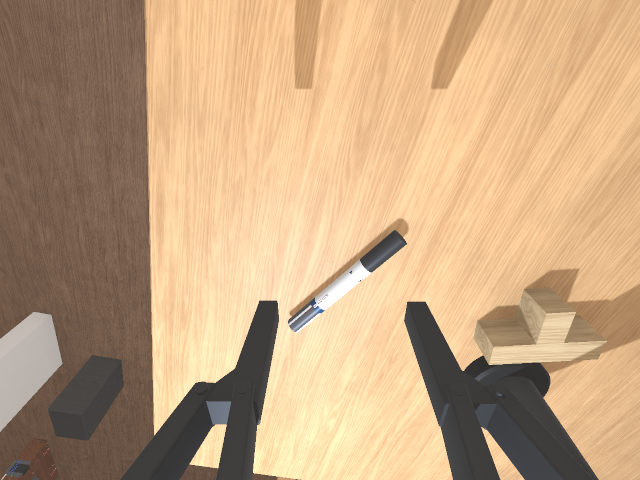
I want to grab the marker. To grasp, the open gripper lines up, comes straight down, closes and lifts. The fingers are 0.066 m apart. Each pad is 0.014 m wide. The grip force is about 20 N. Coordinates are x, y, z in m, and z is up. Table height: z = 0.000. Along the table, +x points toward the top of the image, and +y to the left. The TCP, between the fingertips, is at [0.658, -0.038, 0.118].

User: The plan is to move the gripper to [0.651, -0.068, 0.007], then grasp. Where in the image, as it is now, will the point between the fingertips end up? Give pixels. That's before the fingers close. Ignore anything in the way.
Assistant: [370, 228]

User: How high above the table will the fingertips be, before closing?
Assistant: 0.007 m

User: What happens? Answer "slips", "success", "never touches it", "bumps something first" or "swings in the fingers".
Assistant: slips
